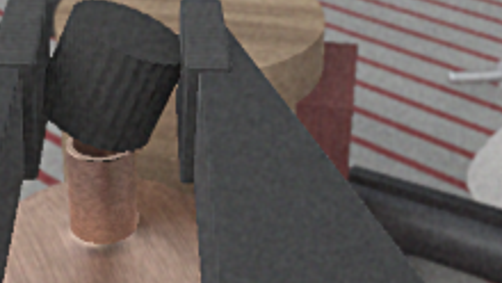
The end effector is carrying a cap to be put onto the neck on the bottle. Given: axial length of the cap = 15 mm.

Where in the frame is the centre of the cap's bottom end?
(92, 115)

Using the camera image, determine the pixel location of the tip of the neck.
(100, 141)

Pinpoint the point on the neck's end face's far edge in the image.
(100, 123)

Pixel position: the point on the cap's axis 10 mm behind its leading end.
(118, 59)

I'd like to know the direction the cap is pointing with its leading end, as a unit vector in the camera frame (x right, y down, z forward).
[-0.39, 0.86, 0.33]

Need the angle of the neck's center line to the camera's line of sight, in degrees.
58°

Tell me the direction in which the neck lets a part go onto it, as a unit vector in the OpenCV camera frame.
[0.02, 0.92, 0.39]

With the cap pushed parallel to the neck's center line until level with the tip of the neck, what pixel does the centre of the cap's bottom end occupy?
(95, 180)

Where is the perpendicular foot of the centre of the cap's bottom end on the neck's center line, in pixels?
(98, 80)

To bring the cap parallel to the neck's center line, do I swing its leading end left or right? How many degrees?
right, 24°

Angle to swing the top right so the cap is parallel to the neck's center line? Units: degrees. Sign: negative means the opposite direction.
-24

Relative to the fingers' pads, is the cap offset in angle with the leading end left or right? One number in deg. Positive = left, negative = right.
+22

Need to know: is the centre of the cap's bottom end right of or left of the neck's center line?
left

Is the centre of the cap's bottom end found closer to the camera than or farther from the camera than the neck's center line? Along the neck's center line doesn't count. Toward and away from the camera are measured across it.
closer

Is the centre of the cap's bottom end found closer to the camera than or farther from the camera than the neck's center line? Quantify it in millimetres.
closer, 11.1 mm
